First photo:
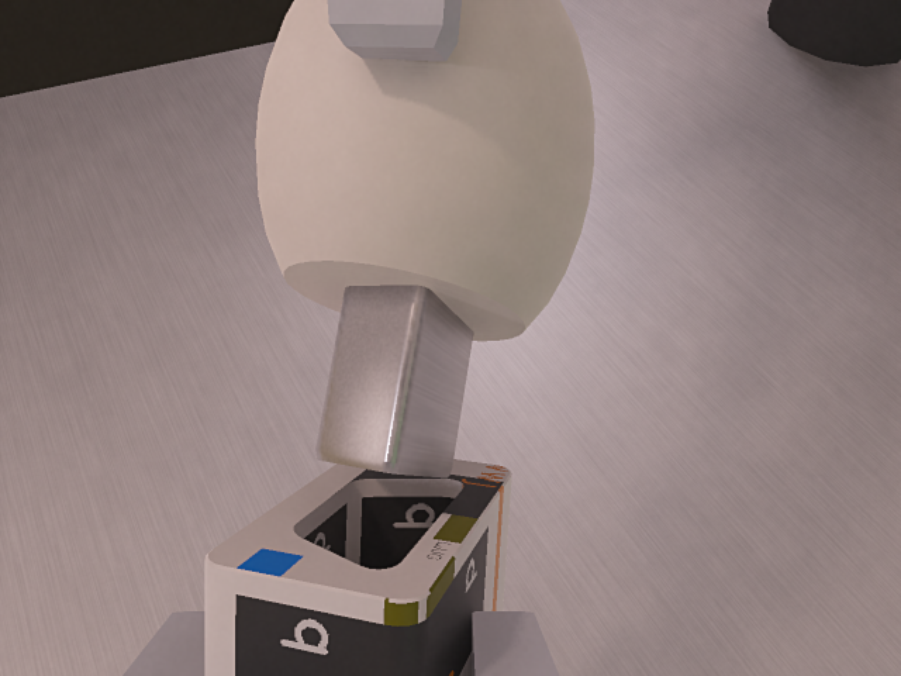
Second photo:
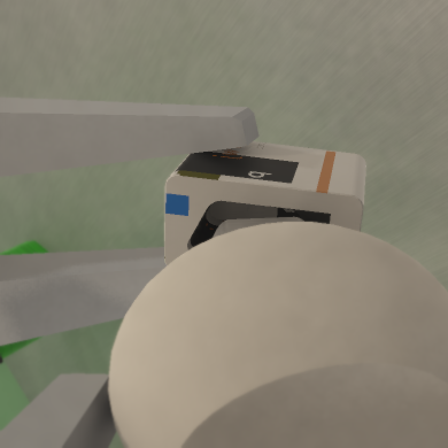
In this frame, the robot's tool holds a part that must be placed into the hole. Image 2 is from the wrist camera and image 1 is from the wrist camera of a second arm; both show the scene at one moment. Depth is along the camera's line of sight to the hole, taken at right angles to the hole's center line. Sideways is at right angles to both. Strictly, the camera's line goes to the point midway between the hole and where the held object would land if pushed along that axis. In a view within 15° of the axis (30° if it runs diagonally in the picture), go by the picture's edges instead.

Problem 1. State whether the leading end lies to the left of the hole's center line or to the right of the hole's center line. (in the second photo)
right
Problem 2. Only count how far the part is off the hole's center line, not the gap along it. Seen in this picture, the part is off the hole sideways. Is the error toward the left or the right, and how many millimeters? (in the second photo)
Toward the right, 1.9 mm
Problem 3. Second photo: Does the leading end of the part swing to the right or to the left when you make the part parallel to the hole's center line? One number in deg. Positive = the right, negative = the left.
18
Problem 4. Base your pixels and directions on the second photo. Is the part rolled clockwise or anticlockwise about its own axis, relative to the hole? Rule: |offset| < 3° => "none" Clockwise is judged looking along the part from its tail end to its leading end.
none
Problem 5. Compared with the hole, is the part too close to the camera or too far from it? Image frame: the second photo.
Too close
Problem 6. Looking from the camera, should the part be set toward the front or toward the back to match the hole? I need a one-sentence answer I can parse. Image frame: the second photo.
It should be set toward the back.
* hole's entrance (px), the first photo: (378, 511)
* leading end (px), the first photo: (381, 469)
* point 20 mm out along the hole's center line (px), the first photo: (386, 325)
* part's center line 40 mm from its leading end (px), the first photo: (440, 125)
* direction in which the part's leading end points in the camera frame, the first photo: [-0.16, 0.98, -0.15]
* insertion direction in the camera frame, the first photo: [-0.05, 0.99, 0.16]
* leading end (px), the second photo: (261, 241)
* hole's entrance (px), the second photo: (253, 234)
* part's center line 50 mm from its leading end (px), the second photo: (323, 431)
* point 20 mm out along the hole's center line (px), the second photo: (231, 285)
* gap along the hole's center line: 3.9 mm
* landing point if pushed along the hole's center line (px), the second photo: (264, 232)
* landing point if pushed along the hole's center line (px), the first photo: (380, 503)
